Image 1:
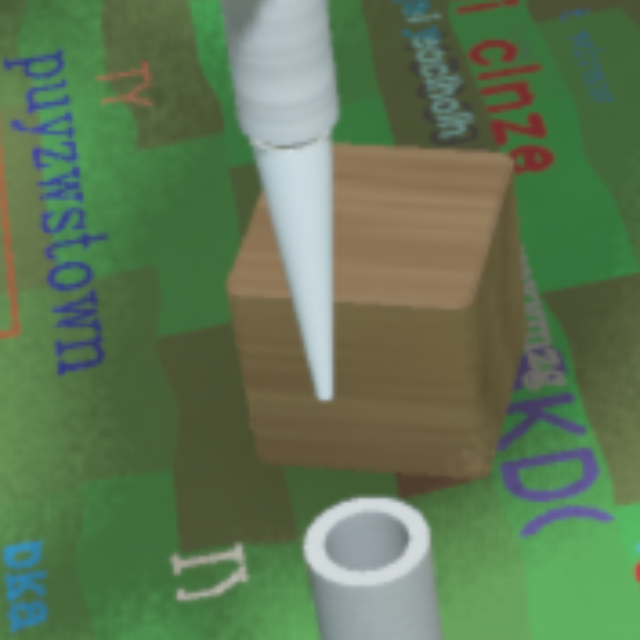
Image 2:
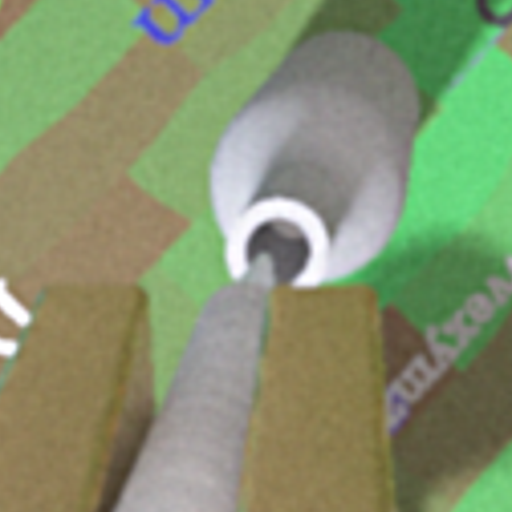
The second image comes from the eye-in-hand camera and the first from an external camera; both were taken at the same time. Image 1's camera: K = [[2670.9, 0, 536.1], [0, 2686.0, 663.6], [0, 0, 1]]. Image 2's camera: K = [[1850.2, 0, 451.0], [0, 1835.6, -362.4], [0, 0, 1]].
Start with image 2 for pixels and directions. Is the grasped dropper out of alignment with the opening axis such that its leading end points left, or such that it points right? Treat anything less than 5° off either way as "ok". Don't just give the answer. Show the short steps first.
Leading end at [264, 259]
50 mm back along its center line: [211, 423]
If it were straight, that would be at [186, 424]
The difference has a component of 24.6 px right
At about 15.47 px/mm, that's 24.6 / 15.47 = 1.6 mm
Its tail end leans asin(1.6 / 50) = 2° that way, so its leading end points left
So: ok

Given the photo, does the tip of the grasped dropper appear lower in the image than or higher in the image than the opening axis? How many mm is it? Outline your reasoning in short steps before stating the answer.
Leading end at [264, 259], opening at [277, 251]
Gap along the axis ≈ 14.1 mm
Pushed straight in, it lands at [278, 229]
Its miss has a component of 22.0 px up in the image
Scale that way ≈ 10.35 px/mm
Offset = 22.0 / 10.35 = 2.1 mm
So: higher, 2.1 mm
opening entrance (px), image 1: [366, 541]
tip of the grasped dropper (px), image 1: [325, 395]
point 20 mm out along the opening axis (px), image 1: [337, 345]
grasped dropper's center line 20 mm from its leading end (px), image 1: [296, 174]
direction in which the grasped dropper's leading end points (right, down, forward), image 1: [0.04, 0.70, 0.71]
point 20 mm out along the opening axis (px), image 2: [256, 298]
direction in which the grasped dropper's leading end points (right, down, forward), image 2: [-0.03, 0.12, 0.99]
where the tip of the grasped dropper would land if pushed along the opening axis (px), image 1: [346, 530]

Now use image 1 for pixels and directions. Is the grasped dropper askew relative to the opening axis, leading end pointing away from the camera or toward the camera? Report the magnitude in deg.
toward, 1°

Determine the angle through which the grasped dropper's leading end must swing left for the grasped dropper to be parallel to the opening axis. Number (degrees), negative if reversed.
-1
